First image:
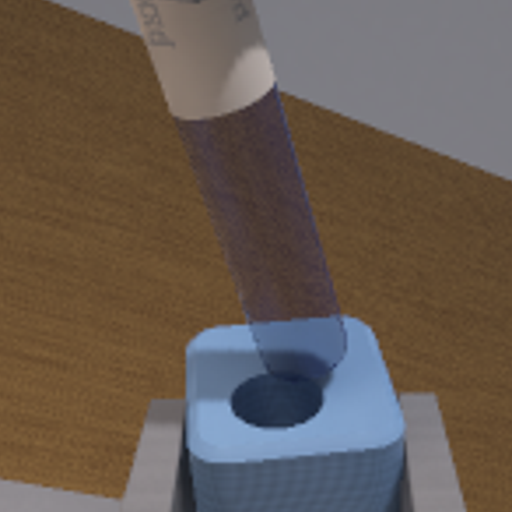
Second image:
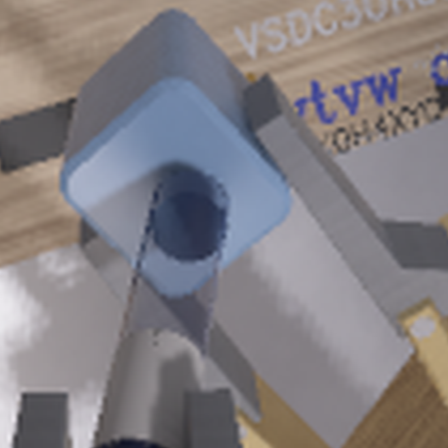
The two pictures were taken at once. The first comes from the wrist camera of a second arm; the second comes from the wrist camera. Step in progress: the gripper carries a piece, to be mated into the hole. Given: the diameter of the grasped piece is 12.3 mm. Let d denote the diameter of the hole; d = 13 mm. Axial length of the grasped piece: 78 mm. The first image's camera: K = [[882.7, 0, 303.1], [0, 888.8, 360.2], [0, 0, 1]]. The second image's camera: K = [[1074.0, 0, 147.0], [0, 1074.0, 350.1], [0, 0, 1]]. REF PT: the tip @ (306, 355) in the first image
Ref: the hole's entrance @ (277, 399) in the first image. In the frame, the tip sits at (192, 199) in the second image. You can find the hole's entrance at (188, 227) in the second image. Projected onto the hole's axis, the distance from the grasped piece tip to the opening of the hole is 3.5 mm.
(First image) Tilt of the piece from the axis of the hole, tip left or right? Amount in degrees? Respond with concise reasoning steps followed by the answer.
Tip at (306, 355)
30 mm back along its center line: (245, 165)
If it were straight, that would be at (299, 150)
The difference has a component of 54.8 px left
At about 8.28 px/mm, that's 54.8 / 8.28 = 6.6 mm
Its back end leans asin(6.6 / 30) = 13° that way, so its tip points right
Answer: 13 degrees right
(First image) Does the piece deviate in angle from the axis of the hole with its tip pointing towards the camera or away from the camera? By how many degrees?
4 degrees away
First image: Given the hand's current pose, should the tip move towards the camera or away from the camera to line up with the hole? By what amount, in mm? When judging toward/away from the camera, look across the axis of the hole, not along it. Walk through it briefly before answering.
The first image: tip at (306, 355), hole at (277, 399)
The second image: tip at (192, 199), hole at (188, 227)
Let g be the gap along the axis, d the offset away from the first image's camera, and s the offset to the right in the first image
s ≈ 4.4 mm
In the first image it looks 5.8 mm out along the axis: 0.8 g + 0.6 d - 0.01 s = 5.8
In the second image it looks -4.6 mm out along the axis: 0.42 g - 0.75 d - 0.51 s = -4.6
Solving: g = 3.5 mm, d = 5.1 mm
Answer: 5.1 mm towards
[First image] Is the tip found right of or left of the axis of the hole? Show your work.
Tip at (306, 355), hole at (277, 399)
Gap along the axis ≈ 3.5 mm
Pushed straight in, it lands at (307, 376)
Its miss has a component of 31.4 px right
Scale that way ≈ 7.11 px/mm
Offset = 31.4 / 7.11 = 4.4 mm
Answer: Right
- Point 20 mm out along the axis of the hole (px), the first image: (269, 270)
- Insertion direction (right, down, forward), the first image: [0.03, 0.82, 0.57]
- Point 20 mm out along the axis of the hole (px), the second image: (190, 283)
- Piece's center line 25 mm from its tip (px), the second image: (172, 296)
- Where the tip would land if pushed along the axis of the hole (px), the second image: (191, 190)
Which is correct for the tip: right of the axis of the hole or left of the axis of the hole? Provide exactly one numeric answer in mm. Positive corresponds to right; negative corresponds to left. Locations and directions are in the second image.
0.7
